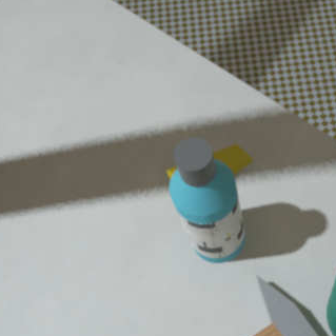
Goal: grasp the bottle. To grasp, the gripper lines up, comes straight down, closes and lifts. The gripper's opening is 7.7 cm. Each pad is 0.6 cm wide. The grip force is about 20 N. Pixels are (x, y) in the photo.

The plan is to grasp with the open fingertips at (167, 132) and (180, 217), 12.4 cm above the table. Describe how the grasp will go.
A finger catches its edge, and pushes it aside.
